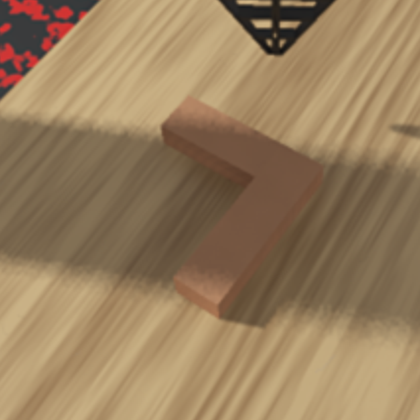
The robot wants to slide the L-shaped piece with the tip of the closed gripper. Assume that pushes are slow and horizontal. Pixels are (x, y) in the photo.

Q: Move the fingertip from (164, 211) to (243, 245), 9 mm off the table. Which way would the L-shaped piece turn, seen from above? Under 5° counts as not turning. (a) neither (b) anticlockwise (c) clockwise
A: b
